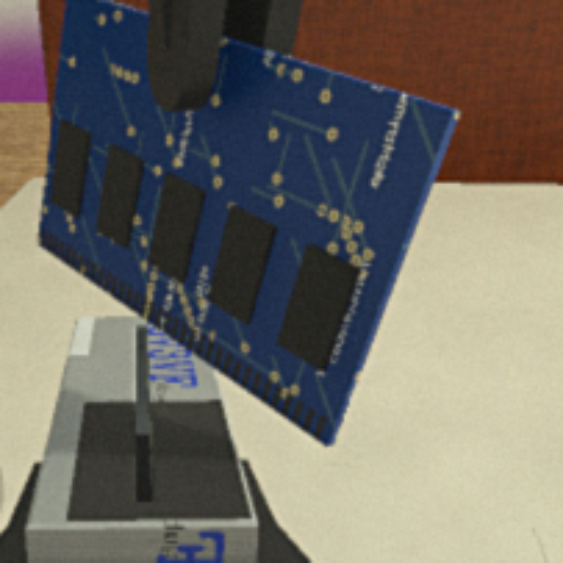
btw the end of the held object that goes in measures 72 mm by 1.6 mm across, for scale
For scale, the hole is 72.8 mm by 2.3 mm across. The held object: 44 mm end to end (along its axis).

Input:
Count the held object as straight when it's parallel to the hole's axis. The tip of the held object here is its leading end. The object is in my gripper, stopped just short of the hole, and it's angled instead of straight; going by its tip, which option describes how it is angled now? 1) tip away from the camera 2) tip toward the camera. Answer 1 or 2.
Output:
1

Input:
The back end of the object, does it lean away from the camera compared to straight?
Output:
No

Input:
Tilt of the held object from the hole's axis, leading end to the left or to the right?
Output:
left

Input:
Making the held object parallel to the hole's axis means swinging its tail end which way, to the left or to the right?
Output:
left

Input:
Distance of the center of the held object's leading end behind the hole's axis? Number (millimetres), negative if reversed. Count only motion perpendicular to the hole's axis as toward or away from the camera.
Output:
0

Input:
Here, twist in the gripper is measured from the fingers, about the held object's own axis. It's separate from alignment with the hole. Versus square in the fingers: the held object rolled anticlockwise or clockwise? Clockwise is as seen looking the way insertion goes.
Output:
anticlockwise

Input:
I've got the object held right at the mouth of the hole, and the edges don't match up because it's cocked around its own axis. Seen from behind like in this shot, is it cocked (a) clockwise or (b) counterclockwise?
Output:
b

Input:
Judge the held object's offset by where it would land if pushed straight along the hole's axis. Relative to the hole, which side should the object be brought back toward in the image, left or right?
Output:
Left

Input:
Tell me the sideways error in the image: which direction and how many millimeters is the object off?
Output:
Right, 3 mm

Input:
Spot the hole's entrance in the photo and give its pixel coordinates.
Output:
(142, 390)

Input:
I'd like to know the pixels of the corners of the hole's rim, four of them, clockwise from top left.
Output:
(135, 325), (146, 325), (153, 497), (135, 497)

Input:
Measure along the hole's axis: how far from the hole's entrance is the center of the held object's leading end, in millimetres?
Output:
11 mm

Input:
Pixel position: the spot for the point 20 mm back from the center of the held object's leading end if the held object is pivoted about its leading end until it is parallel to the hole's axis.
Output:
(159, 203)

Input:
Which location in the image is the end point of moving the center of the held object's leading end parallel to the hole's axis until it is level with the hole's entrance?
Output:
(160, 390)
